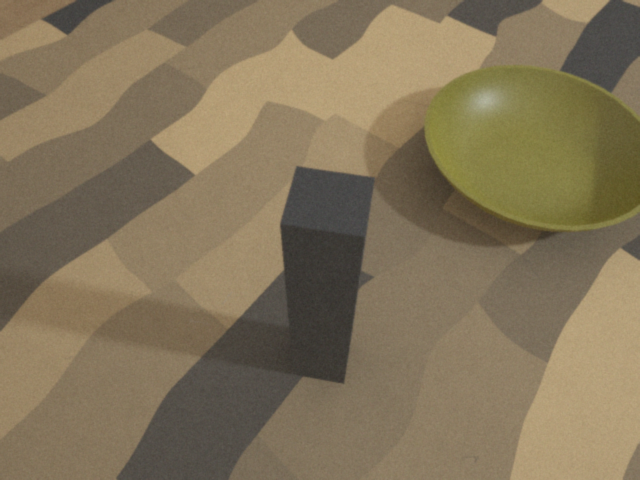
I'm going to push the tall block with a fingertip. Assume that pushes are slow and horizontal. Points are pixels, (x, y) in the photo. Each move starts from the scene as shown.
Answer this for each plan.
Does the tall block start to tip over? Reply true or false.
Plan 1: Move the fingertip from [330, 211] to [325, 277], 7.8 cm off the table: true
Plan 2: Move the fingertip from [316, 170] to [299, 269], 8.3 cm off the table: true
